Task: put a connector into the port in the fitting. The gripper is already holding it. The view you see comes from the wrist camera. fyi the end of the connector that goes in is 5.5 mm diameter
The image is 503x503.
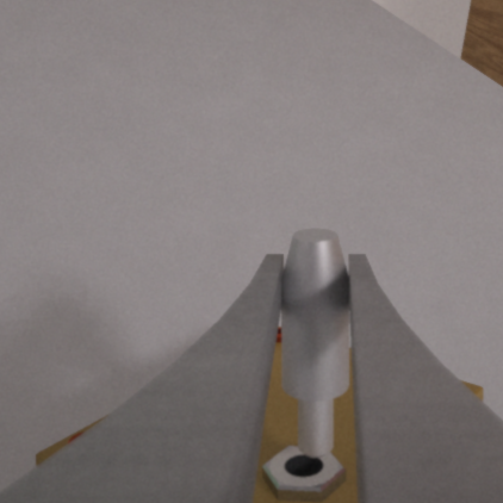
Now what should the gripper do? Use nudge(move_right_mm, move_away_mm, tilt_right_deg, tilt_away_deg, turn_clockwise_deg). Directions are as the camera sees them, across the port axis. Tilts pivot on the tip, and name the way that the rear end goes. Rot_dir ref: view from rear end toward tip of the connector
nudge(-1.8, 1.2, 0, 0, 0)
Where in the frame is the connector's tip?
x=315, y=450
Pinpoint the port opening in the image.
x=303, y=465
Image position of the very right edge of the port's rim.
x=323, y=465
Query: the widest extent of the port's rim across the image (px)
39 px
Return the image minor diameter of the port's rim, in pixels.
23 px
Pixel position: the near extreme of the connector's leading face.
x=315, y=457
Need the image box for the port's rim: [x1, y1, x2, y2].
[284, 454, 323, 477]
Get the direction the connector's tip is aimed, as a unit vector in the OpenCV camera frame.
[0.00, 0.99, 0.13]
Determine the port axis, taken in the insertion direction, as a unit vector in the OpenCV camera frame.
[0.00, 0.99, 0.13]
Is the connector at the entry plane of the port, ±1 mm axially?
no
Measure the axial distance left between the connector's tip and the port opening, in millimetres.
3 mm
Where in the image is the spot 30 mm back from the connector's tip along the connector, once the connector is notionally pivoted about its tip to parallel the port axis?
x=315, y=265
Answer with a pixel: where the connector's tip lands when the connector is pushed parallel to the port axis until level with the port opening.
x=315, y=470
